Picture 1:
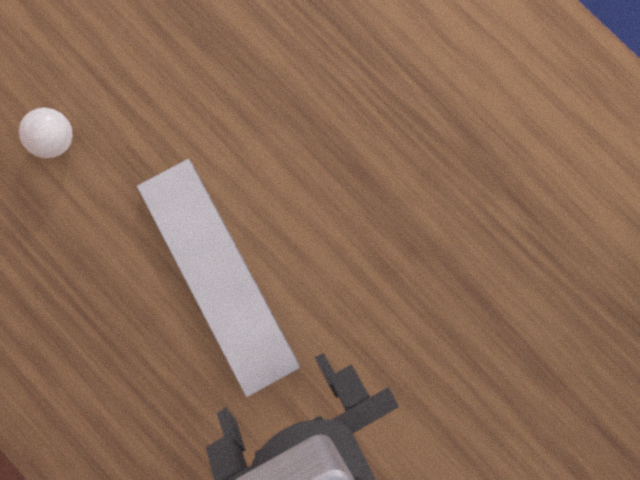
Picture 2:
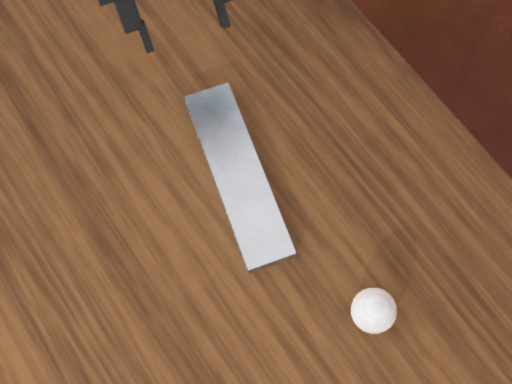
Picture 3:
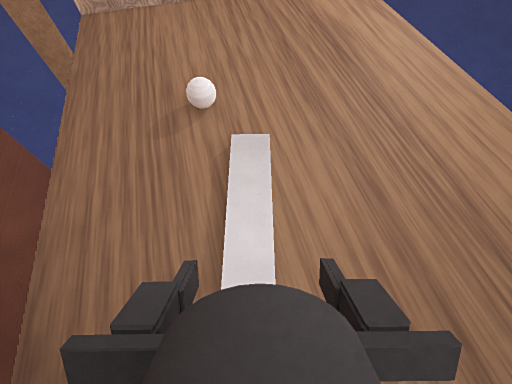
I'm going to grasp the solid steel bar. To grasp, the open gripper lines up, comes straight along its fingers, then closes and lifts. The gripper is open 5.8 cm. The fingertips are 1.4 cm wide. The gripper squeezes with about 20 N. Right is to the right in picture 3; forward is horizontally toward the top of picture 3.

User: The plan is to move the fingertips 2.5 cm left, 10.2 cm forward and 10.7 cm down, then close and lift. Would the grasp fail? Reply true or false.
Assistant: true

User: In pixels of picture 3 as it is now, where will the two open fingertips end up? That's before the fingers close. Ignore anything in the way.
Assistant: (207, 198) and (262, 197)

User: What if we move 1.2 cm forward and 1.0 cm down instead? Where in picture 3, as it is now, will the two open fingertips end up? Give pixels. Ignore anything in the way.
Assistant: (205, 254) and (312, 252)

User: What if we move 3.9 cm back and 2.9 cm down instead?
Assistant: (201, 366) and (318, 365)
